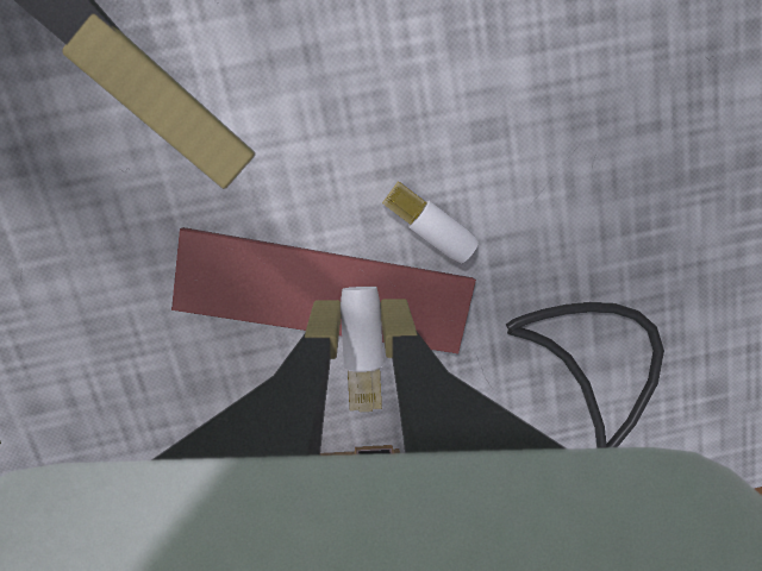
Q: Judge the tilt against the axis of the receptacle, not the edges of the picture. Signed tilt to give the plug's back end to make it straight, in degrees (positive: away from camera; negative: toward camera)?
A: -8°
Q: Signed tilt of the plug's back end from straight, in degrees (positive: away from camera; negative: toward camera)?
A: +8°
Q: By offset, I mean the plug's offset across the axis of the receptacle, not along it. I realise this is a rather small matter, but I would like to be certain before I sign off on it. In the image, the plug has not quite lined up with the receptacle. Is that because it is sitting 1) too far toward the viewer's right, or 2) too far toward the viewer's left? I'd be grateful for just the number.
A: 2
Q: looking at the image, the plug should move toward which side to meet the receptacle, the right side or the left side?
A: the right side
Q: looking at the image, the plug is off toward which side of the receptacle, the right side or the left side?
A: the left side
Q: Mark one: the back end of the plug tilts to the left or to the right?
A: left
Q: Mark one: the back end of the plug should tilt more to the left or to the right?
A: right
